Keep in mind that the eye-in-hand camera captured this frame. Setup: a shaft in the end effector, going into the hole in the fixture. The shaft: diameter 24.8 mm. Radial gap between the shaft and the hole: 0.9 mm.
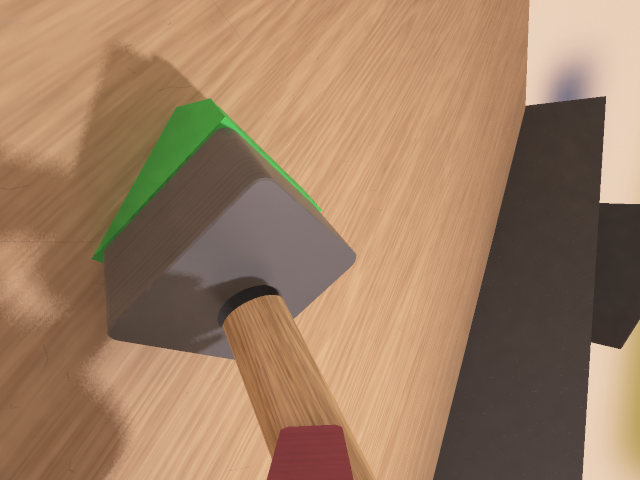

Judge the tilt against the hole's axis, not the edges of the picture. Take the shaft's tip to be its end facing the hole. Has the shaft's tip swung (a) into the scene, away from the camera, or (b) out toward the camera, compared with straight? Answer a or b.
b
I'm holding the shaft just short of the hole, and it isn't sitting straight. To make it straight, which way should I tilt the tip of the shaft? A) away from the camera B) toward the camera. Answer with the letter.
A
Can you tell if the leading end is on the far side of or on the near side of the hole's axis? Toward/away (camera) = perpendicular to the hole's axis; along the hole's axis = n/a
Near side
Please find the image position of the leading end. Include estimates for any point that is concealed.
(254, 315)
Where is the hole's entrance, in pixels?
(251, 309)
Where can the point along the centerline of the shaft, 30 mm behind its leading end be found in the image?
(287, 389)
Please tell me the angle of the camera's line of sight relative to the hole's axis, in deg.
55°
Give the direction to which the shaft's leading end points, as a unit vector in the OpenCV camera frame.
[-0.47, -0.71, 0.53]
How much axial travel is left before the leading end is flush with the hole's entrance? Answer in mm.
8.6 mm
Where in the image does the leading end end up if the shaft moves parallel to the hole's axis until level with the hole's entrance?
(247, 298)
